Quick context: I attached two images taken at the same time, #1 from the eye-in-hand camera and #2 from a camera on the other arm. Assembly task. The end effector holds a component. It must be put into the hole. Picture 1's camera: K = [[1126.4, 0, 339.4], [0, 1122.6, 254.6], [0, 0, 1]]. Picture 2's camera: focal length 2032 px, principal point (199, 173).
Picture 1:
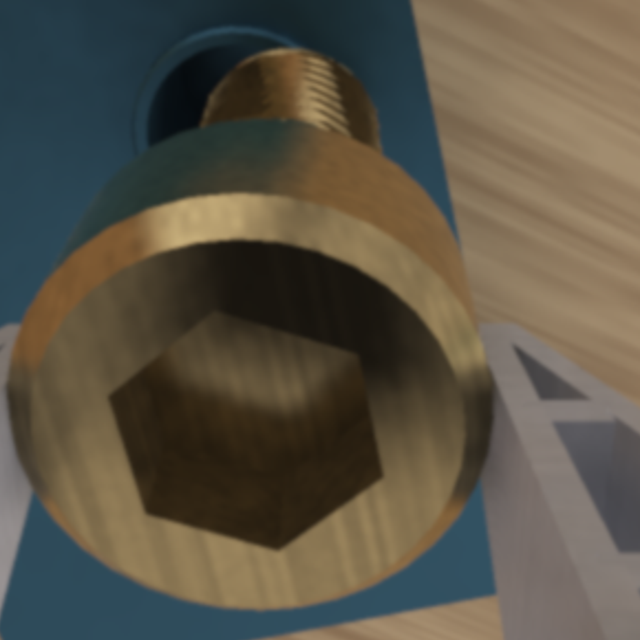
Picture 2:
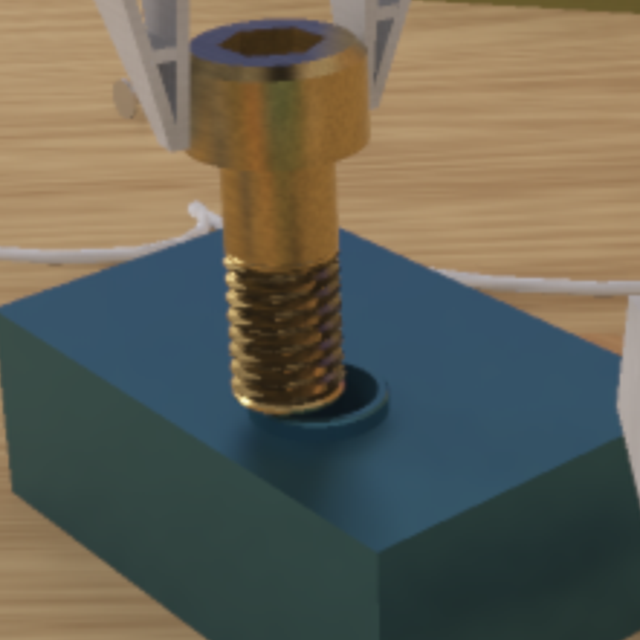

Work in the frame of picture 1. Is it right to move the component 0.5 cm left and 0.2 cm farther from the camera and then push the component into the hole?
No. Tilt the component's rear end 2° closer to the camera, pivoting on its leading end. Then make that move, and push it straight in.
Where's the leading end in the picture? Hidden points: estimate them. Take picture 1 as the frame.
(291, 130)
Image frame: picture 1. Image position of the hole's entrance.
(238, 135)
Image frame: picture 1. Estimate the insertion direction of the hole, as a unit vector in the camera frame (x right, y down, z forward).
[-0.01, -0.37, 0.93]
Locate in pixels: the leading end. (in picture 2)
(288, 391)
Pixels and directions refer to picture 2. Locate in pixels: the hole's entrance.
(317, 389)
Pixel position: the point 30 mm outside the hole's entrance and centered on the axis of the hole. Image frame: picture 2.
(309, 190)
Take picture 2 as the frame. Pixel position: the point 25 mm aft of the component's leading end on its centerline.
(280, 222)
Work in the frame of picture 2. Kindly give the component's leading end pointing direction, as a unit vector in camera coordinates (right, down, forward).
[0.06, 0.94, 0.34]
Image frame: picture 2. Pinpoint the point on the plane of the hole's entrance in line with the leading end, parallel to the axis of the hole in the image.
(288, 400)
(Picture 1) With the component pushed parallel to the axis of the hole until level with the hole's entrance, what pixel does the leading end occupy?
(292, 126)
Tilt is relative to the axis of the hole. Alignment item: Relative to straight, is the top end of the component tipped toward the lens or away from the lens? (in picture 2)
The top end is tipped 2° away from the lens.
